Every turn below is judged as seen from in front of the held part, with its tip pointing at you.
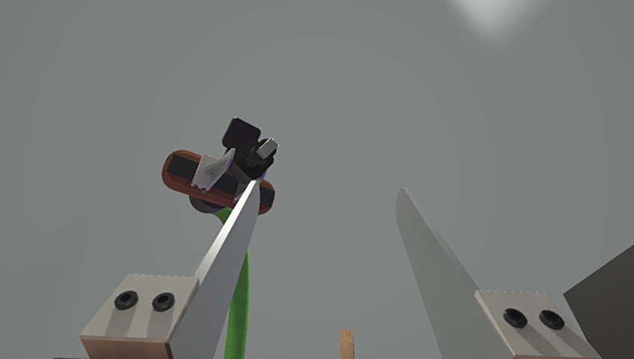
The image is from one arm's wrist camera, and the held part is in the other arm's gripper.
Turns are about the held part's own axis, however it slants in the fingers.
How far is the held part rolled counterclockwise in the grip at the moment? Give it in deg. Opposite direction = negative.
-26
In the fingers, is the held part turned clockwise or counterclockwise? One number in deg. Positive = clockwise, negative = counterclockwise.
26
